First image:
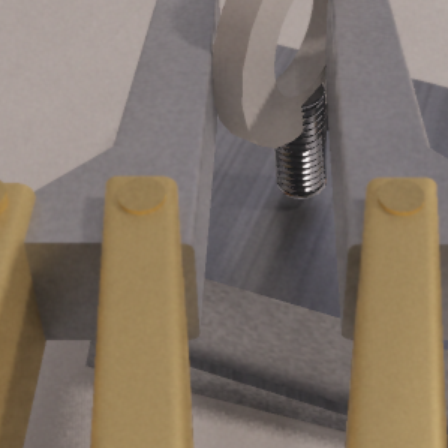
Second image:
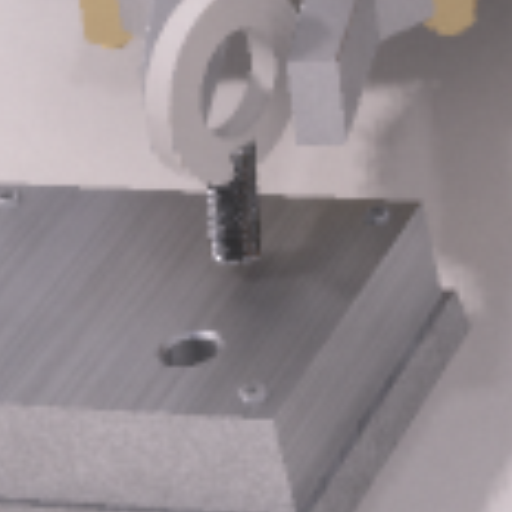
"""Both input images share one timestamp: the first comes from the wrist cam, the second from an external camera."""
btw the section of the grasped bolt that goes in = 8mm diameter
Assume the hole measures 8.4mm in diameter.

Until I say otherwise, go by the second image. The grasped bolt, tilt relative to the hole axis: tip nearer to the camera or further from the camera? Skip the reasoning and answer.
nearer
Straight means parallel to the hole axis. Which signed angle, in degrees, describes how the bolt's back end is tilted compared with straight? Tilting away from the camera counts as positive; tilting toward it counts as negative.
+3°
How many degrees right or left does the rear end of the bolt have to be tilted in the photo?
9° left.
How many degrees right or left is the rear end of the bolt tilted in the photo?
9° right.
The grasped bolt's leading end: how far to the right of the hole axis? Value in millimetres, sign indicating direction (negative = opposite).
10.2
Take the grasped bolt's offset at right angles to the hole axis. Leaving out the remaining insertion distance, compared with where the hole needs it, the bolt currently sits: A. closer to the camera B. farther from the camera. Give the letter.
B
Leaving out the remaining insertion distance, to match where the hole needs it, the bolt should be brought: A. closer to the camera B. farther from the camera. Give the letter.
A
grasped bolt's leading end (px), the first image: [301, 181]
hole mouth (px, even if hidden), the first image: [326, 113]
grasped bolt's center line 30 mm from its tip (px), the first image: [294, 26]
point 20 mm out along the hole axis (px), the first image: [342, 15]
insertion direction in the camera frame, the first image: [-0.11, 0.81, 0.58]
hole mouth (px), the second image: [189, 348]
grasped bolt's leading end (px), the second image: [235, 253]
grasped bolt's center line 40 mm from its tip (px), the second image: [222, 16]
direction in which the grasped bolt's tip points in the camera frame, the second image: [-0.01, 0.91, 0.42]
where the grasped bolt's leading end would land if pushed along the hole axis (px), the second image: [239, 268]
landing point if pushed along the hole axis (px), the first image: [299, 195]
